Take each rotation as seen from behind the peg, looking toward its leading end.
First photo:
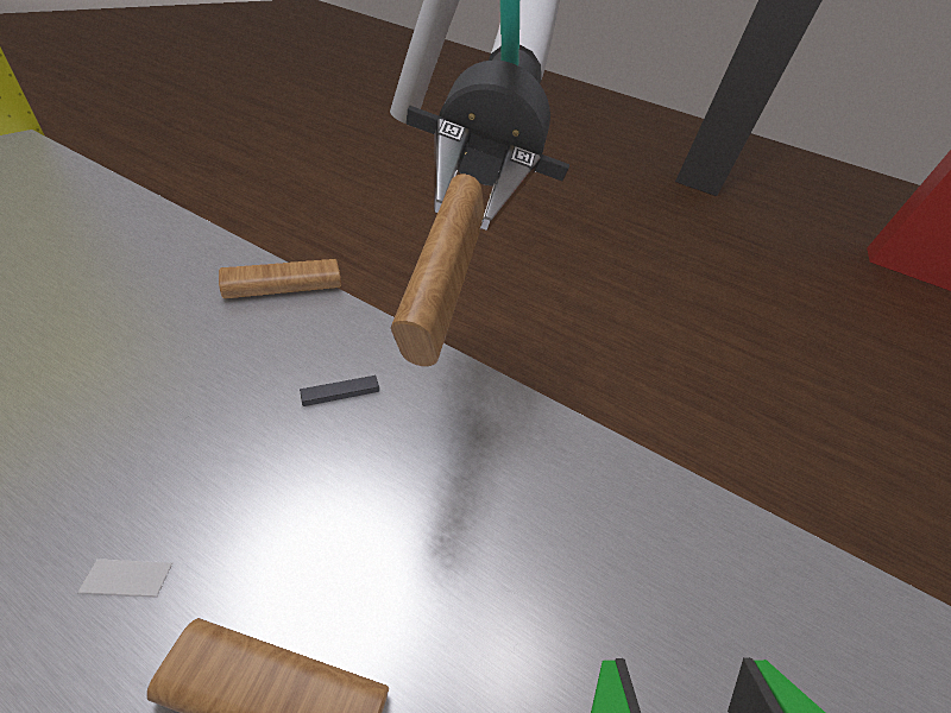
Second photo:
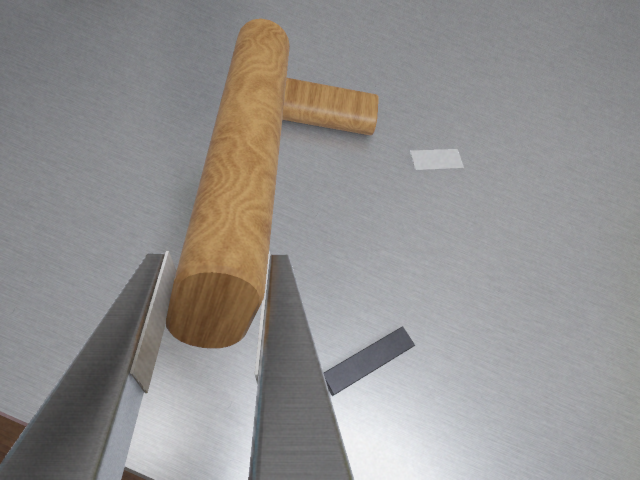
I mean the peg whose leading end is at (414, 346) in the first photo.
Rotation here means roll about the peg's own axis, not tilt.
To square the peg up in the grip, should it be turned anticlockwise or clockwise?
anticlockwise
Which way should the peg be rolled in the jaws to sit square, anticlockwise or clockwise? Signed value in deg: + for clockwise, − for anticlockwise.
-20.0
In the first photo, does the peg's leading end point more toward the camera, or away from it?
toward
